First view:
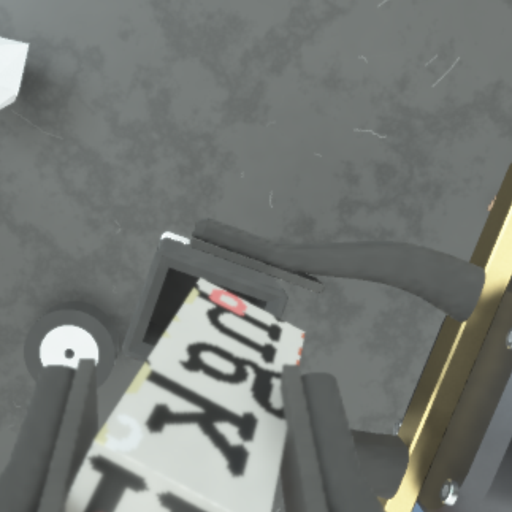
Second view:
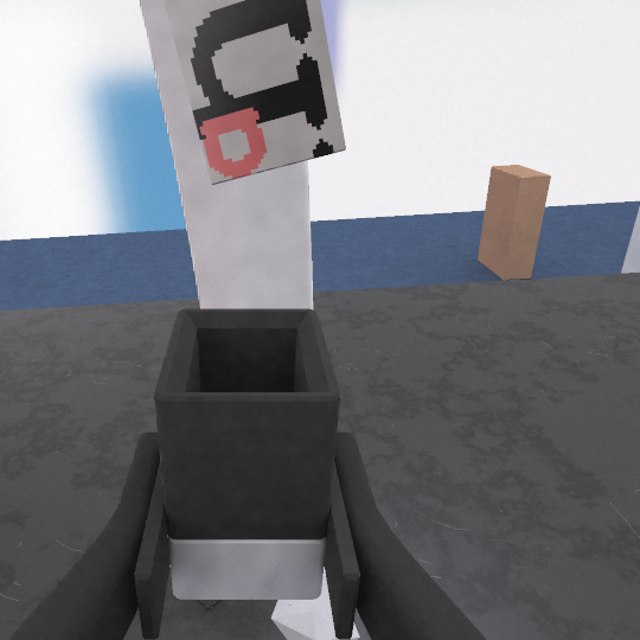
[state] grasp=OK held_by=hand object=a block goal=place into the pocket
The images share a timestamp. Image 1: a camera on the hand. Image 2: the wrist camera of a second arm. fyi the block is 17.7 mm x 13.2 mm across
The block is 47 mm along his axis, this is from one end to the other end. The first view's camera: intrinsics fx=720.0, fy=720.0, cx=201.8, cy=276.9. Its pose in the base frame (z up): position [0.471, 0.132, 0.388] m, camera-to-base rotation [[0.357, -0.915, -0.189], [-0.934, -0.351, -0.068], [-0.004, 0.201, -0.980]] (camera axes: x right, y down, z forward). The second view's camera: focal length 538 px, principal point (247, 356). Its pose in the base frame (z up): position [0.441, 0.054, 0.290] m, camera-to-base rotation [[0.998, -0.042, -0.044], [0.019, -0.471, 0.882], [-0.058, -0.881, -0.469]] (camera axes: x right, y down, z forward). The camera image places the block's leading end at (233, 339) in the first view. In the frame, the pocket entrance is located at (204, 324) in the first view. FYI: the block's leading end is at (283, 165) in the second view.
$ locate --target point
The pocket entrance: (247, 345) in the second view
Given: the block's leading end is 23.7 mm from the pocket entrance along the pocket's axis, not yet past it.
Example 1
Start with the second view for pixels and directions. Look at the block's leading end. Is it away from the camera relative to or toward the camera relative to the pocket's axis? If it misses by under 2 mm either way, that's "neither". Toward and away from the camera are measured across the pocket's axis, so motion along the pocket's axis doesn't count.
toward

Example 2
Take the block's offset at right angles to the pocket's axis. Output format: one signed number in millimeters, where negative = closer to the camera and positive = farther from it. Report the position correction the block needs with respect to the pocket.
2.6

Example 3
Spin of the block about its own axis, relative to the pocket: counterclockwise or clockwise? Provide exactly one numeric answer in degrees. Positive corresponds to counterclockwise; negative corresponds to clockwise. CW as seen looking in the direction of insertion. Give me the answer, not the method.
-6.2

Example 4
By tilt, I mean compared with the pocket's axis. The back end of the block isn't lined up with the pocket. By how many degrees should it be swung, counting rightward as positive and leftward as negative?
+14.3°

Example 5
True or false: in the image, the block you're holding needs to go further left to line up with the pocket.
True

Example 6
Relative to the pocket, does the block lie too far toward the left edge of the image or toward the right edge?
It lies too far toward the right edge.

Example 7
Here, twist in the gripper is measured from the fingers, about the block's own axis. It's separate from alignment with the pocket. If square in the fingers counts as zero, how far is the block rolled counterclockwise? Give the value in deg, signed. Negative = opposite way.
-23.0

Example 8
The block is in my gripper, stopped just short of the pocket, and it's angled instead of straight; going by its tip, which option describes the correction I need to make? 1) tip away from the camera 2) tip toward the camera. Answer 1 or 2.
1
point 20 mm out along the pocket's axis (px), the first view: (207, 350)
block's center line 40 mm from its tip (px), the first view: (170, 493)
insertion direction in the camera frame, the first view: [-0.02, -0.15, 0.99]
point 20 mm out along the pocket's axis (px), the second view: (247, 195)
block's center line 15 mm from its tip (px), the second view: (250, 13)
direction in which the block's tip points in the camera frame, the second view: [0.24, 0.92, 0.32]
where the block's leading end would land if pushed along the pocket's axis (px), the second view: (277, 355)
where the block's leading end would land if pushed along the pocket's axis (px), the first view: (225, 309)

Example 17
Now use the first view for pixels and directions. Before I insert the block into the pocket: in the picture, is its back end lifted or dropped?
Dropped
